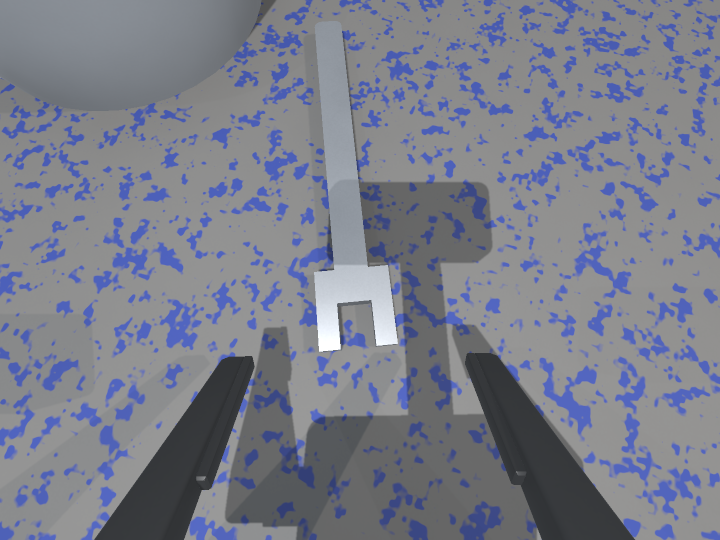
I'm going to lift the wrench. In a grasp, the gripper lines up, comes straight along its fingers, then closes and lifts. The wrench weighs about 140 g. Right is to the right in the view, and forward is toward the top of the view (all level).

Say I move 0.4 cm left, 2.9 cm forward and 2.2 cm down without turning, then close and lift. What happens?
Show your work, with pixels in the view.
Open fingertips: [266, 282] and [429, 280]
Their height above the table: 0.7 cm
Way in: clear.
The fingers overlap it by 0.4 cm from their tips.
Width at the pads: 2.8 cm
Once gripped, the pads press on it about 5° from head-on.
Weight: about 140 g
Center of mass: [342, 180]
The pads can hold that.
Answer: It's held firmly, and lifts cleanly.
